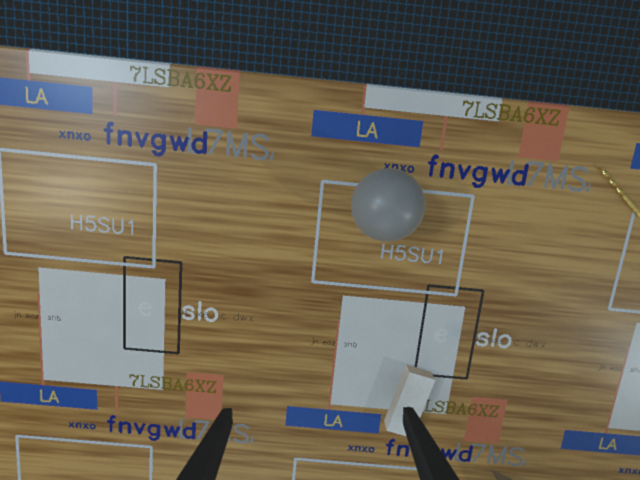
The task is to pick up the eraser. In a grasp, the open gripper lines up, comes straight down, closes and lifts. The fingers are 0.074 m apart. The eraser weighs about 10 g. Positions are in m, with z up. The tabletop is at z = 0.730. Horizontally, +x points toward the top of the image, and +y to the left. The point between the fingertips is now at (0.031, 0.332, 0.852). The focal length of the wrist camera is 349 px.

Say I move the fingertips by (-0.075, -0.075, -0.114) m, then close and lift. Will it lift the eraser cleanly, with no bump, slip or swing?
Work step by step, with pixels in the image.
Open fingertips: (365, 403) and (458, 402)
Their height above the table: 0.008 m
Way in: clear.
The fingers overlap it by 0.004 m from their tips.
Width at the pads: 0.024 m
Once gripped, the pads press on it about 15° from head-on.
Weight: about 10 g
Center of mass: (408, 401), 0.001 m horizontally from the middle of where it's gripped
The pads can hold that.
Answer: Yes

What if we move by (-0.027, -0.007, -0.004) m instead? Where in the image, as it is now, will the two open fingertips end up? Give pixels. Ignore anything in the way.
(253, 461) and (414, 460)

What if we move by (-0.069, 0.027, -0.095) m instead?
(231, 412) and (331, 411)

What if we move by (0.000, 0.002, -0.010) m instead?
(233, 400) and (393, 399)

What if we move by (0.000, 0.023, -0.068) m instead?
(222, 342) and (340, 341)

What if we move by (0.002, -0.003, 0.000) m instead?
(239, 410) and (410, 409)

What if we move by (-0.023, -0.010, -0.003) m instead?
(258, 455) and (421, 454)

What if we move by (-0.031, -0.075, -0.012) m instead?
(396, 457) and (549, 455)

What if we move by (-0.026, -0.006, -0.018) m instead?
(255, 438) and (403, 437)
